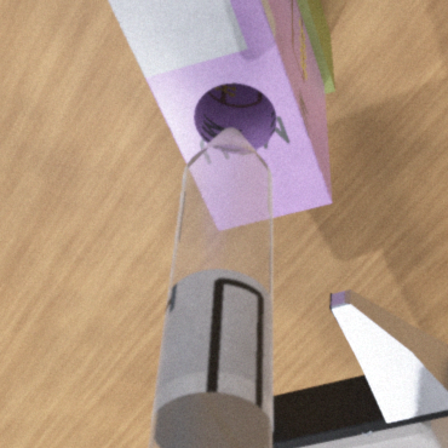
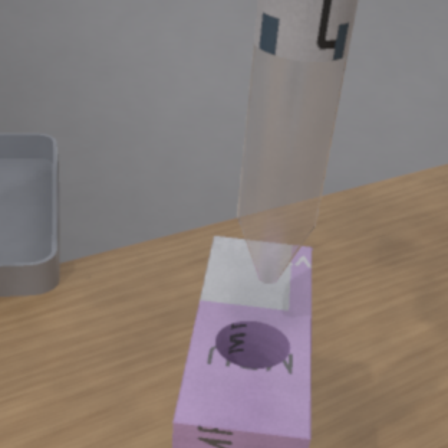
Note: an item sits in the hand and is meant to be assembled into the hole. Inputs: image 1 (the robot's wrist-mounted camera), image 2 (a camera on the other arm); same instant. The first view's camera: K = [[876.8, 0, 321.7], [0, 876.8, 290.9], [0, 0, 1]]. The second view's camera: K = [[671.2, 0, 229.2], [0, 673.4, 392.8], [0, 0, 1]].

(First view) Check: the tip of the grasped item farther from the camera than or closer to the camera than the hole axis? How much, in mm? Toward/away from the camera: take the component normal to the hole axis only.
7 mm closer
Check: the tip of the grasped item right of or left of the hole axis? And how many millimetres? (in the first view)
1 mm left
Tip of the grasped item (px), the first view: [231, 136]
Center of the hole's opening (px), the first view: [235, 119]
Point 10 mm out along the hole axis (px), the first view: [233, 141]
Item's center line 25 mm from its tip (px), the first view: [227, 199]
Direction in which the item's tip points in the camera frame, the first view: [-0.04, -0.69, 0.72]
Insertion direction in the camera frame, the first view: [-0.03, -0.69, 0.72]
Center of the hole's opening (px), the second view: [252, 343]
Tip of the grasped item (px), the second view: [268, 278]
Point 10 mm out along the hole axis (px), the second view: [256, 315]
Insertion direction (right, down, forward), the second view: [-0.08, 0.73, 0.68]
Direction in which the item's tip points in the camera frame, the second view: [-0.08, 0.73, 0.68]
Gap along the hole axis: 18 mm
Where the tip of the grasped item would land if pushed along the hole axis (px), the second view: [260, 330]
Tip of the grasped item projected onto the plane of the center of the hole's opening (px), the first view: [234, 97]
